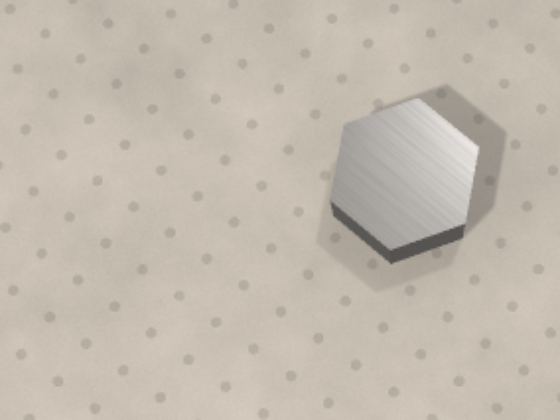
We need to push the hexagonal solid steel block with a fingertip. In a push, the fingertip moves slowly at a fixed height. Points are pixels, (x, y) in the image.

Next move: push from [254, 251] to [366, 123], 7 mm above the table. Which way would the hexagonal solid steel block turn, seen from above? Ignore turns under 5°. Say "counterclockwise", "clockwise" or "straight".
clockwise
